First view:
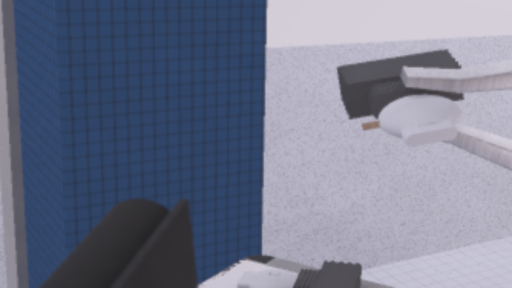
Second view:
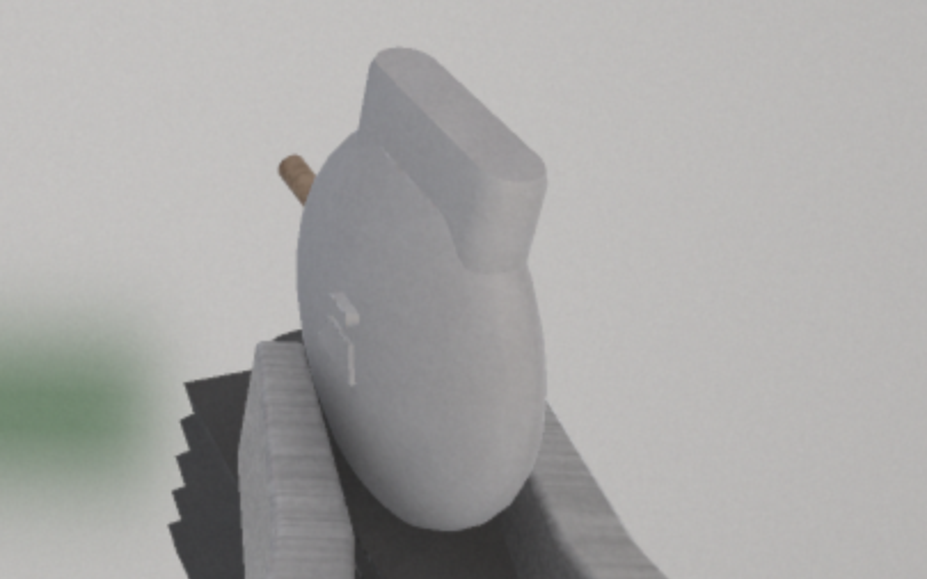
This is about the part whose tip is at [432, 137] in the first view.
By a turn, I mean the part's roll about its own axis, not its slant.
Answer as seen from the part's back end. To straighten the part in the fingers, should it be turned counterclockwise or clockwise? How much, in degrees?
Counterclockwise, 16°

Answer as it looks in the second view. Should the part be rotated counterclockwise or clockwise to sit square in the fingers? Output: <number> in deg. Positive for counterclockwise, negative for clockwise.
-16

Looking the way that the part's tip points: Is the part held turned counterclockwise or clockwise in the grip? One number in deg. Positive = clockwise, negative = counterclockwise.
+16
